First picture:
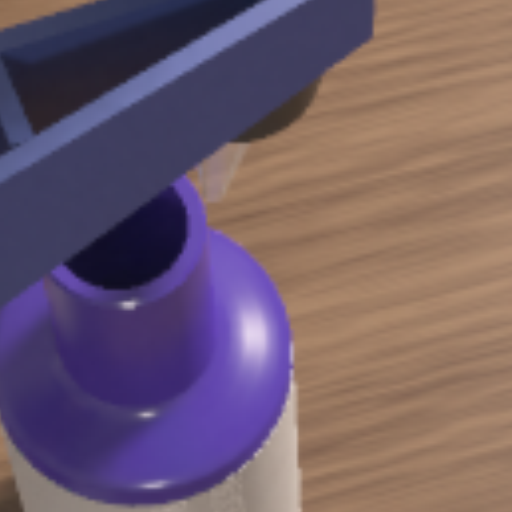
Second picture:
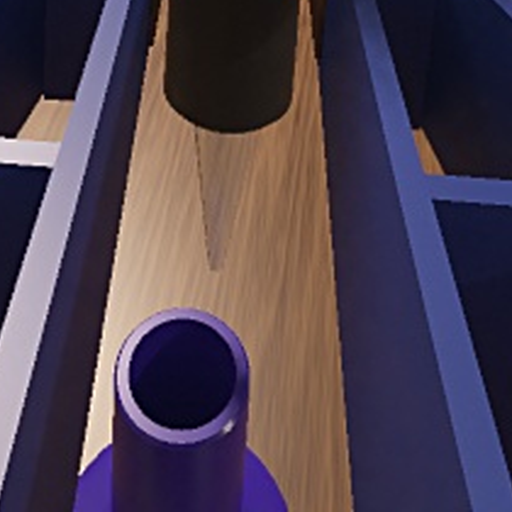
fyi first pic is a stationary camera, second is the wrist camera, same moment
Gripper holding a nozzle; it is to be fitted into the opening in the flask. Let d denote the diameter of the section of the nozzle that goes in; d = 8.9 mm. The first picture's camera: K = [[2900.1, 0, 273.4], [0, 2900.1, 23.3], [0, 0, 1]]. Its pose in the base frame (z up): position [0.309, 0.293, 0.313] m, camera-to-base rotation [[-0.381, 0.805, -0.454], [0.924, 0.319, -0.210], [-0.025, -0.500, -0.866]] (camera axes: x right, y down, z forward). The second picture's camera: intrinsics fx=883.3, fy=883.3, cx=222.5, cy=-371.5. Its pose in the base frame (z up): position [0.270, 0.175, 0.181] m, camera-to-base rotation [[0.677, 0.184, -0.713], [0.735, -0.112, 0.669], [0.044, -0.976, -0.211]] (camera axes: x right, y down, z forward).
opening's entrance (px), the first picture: (120, 227)
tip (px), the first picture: (213, 194)
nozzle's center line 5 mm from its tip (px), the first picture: (216, 167)
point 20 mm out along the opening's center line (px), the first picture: (103, 123)
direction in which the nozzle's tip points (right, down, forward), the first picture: [-0.07, 0.52, 0.85]
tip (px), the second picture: (215, 265)
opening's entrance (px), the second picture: (182, 371)
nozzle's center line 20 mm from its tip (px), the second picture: (226, 114)
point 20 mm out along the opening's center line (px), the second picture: (188, 226)
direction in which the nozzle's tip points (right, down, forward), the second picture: [-0.06, 0.99, 0.12]
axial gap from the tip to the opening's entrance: 6 mm
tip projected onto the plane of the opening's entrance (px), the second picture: (213, 305)
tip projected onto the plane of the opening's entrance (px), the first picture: (216, 224)
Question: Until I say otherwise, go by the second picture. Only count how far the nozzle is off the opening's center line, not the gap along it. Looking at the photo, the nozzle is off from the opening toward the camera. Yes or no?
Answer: No
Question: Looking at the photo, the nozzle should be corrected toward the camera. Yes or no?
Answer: Yes
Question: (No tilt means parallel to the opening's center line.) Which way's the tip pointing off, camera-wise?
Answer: Toward the camera.
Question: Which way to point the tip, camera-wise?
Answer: Away from the camera.
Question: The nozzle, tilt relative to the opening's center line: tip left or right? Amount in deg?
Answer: 1.1° left
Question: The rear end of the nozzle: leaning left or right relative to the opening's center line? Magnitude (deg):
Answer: 1.1° right
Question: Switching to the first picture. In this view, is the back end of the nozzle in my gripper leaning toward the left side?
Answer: No
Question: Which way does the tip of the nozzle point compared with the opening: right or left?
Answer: Left
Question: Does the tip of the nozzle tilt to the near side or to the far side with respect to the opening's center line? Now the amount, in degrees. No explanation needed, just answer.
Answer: 0.5° to the near side
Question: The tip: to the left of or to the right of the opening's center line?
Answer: right
